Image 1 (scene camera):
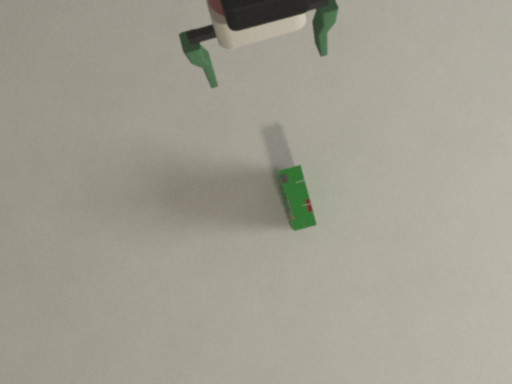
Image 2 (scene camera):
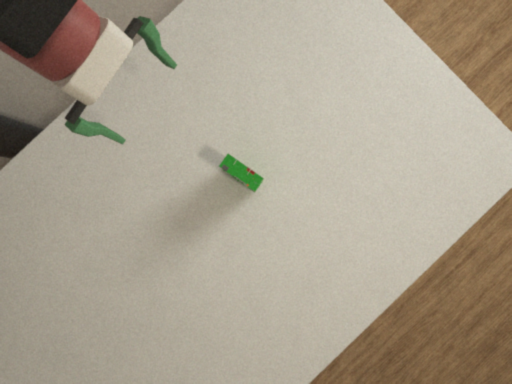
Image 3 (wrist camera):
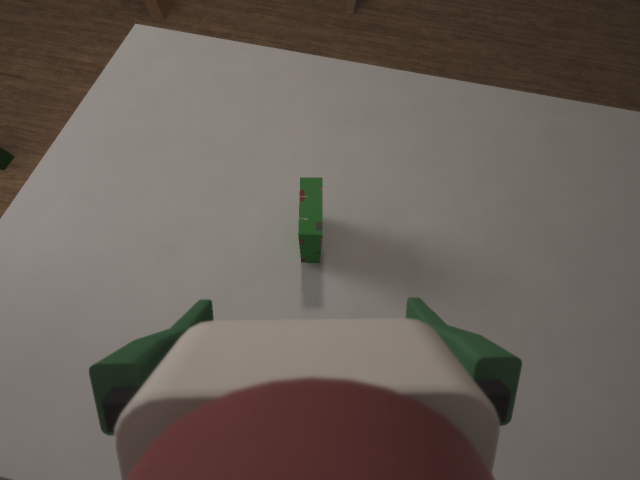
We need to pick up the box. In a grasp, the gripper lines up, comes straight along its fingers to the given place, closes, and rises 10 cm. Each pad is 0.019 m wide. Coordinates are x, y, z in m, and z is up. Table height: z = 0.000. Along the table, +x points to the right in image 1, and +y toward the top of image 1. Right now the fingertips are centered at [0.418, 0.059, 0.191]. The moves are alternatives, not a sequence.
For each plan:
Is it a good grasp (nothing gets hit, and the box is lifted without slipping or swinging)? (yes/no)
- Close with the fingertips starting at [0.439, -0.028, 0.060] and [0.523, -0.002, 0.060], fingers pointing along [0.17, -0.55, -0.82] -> no
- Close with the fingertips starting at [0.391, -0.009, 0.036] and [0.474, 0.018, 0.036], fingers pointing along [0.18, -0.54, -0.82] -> no
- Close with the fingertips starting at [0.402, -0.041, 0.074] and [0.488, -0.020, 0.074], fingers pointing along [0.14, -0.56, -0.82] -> yes
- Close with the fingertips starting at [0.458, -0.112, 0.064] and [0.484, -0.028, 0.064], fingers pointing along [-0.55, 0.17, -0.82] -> no
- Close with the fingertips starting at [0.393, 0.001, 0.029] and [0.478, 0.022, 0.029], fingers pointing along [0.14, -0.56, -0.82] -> no
